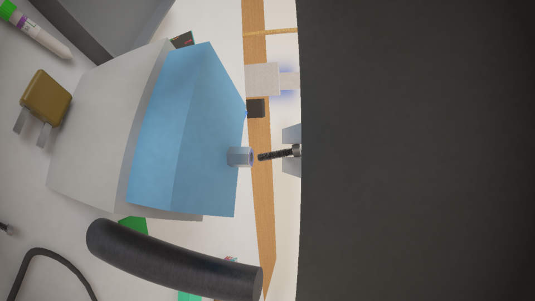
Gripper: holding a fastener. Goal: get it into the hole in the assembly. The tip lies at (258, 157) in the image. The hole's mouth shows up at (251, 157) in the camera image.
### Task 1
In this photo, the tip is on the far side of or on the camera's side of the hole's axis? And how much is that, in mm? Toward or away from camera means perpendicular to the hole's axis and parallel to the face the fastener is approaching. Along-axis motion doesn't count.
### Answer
Far side, 0.6 mm
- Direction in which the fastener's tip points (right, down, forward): [-0.96, 0.19, 0.20]
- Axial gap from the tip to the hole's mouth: 4.0 mm
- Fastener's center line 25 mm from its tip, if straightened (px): (300, 158)
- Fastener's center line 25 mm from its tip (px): (300, 149)
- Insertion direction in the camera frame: [-0.98, 0.00, 0.21]
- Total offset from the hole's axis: 0.7 mm
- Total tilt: 11°
